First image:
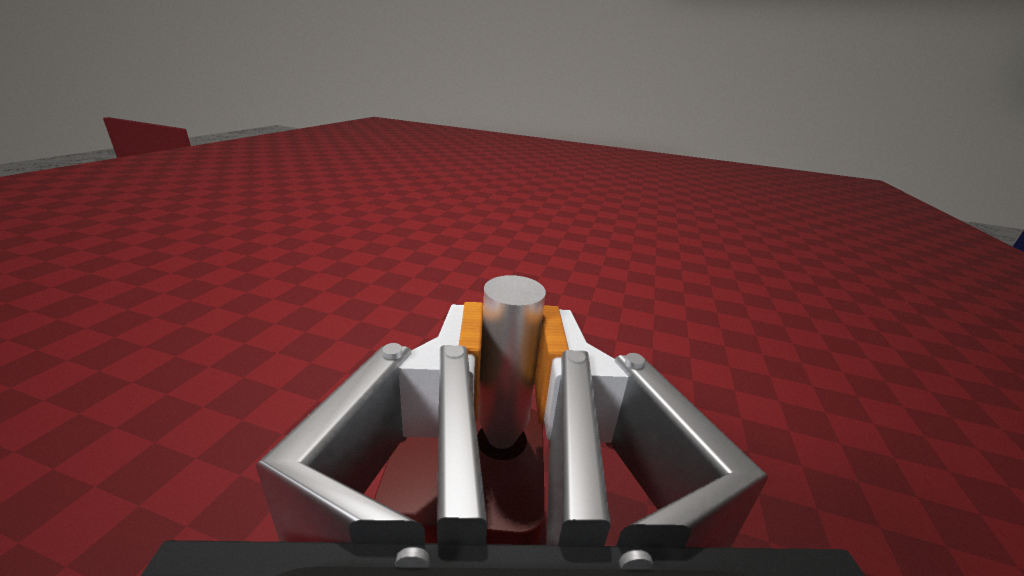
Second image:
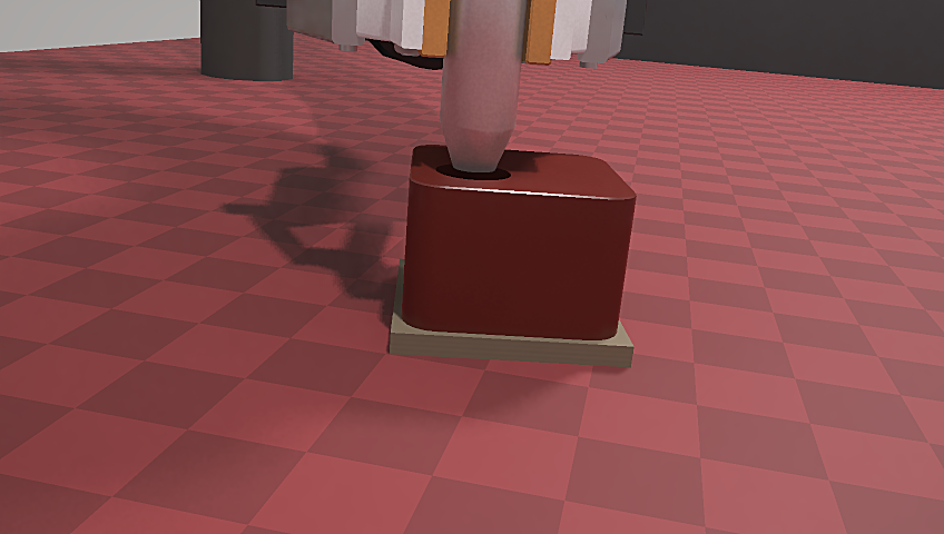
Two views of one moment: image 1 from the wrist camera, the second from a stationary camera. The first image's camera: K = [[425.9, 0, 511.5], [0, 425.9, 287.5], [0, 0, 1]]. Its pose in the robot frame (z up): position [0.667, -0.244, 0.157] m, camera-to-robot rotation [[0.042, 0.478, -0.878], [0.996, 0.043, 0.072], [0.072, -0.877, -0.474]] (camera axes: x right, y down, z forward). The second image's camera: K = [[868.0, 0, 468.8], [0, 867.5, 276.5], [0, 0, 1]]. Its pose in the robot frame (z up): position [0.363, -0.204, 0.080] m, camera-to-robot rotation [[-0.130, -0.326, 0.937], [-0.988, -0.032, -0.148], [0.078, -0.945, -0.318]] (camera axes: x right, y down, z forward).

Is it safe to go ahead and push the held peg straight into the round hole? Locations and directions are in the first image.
Yes. It's lined up and straight, so guide it straight in.
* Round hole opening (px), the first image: (501, 439)
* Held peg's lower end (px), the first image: (501, 437)
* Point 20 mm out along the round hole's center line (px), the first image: (505, 396)
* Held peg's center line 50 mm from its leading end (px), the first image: (512, 316)
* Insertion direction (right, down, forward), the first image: [-0.07, 0.88, 0.47]
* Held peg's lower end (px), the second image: (474, 168)
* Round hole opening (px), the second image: (473, 171)
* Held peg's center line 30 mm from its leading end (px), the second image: (484, 35)
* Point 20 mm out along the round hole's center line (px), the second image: (480, 85)
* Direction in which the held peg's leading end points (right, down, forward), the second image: [-0.08, 0.95, 0.32]
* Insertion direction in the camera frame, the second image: [-0.08, 0.94, 0.32]
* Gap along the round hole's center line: 0.9 mm
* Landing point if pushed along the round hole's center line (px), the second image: (473, 171)
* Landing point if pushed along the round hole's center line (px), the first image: (501, 439)
